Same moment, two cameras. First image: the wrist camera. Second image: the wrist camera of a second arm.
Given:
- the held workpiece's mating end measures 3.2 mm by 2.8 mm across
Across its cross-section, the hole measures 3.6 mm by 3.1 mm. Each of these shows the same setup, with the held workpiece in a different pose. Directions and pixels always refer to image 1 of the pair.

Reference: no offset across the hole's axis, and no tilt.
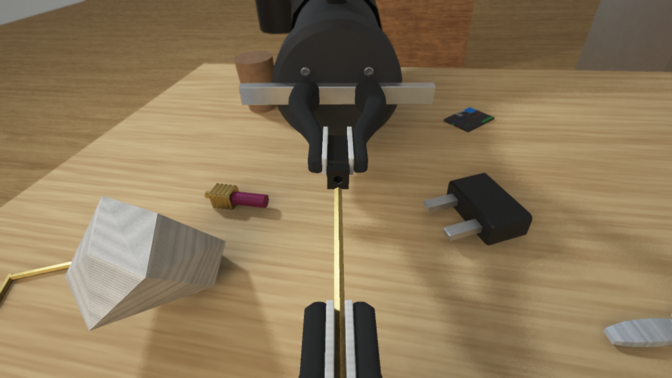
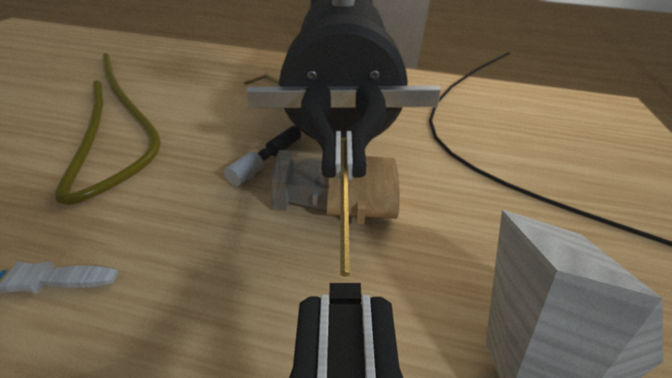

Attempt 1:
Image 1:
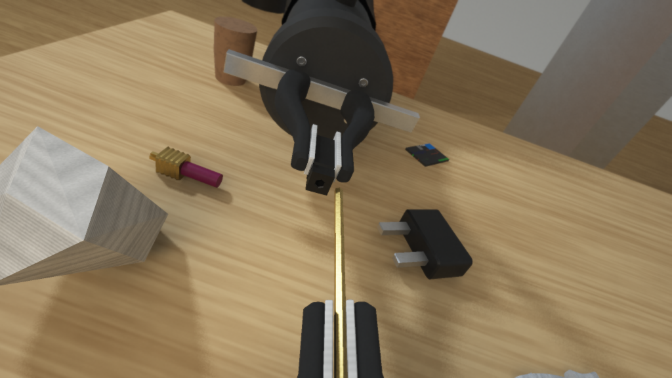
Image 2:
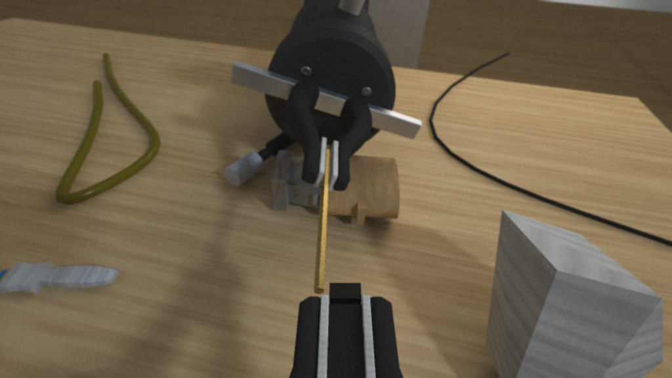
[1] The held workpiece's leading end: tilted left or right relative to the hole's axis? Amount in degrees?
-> 0.0°

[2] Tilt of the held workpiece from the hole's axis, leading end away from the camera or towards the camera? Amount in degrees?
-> 0.0°

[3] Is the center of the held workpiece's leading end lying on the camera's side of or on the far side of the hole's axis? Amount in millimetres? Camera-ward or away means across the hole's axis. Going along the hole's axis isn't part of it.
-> far side, 3 mm

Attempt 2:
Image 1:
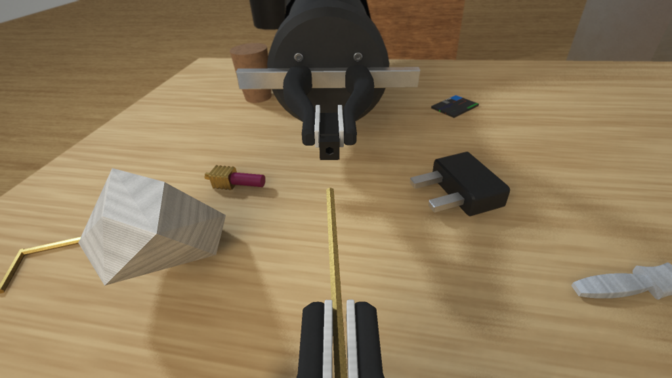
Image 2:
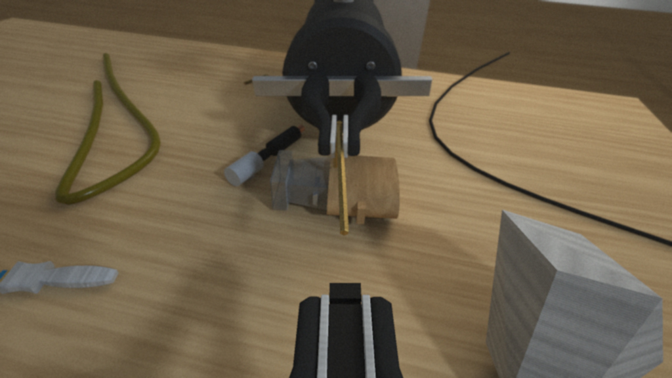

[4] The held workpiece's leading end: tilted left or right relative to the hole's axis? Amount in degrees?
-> left, 1.7°

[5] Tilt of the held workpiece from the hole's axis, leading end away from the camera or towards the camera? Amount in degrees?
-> 0.0°

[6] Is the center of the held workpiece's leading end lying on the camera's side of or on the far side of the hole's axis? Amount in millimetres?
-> far side, 2 mm

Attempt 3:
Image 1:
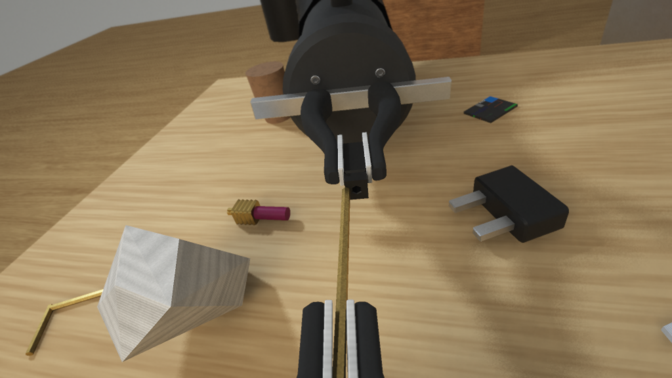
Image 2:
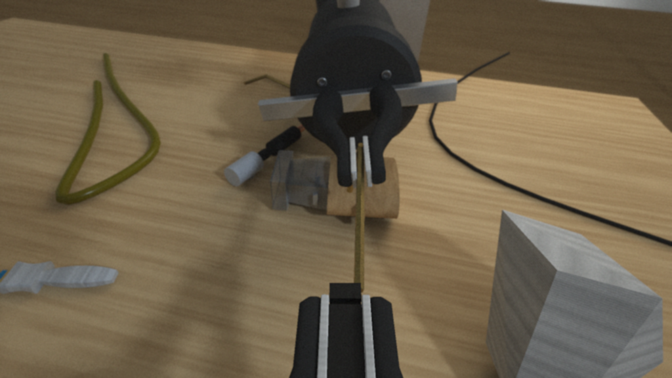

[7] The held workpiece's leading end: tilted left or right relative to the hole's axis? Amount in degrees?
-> right, 2.9°

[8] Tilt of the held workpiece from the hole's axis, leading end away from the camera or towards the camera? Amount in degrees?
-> 0.0°

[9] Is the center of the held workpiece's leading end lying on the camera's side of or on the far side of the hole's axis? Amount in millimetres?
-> camera's side, 1 mm

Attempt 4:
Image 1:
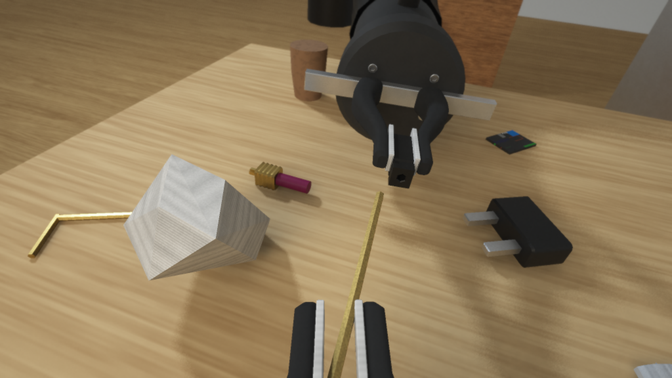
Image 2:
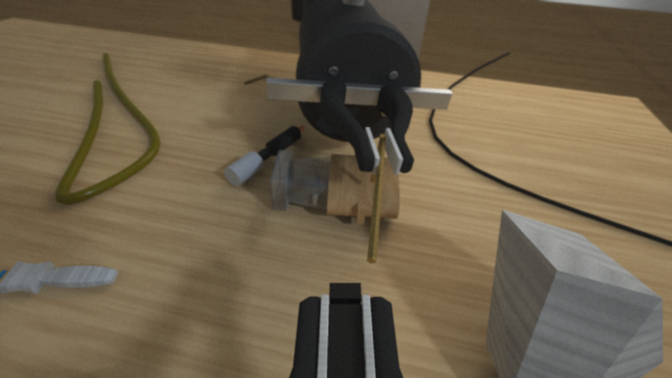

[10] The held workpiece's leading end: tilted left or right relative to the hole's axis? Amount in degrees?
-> right, 7.8°

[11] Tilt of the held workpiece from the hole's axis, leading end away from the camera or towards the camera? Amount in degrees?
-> away, 1.2°

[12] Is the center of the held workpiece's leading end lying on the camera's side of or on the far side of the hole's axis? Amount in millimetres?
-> camera's side, 1 mm

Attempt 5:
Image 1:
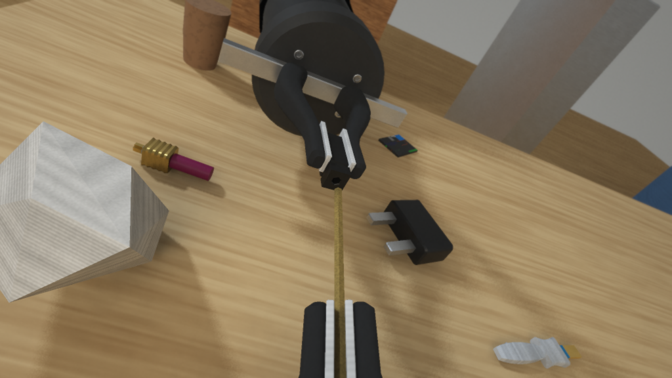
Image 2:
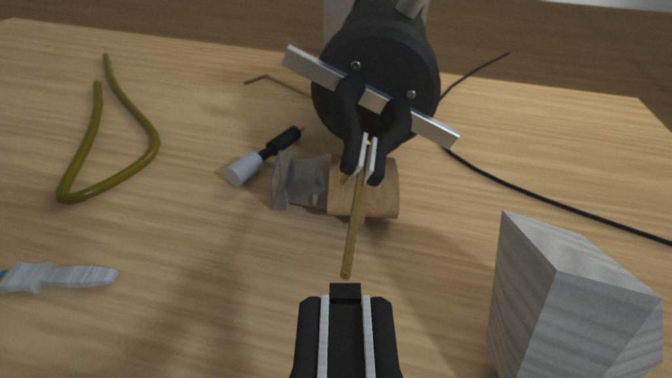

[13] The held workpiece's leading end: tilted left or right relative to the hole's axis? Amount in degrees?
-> right, 6.7°

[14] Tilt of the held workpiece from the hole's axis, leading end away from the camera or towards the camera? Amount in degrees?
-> away, 4.2°

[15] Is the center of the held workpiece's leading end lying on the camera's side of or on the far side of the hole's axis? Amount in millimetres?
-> 0 mm
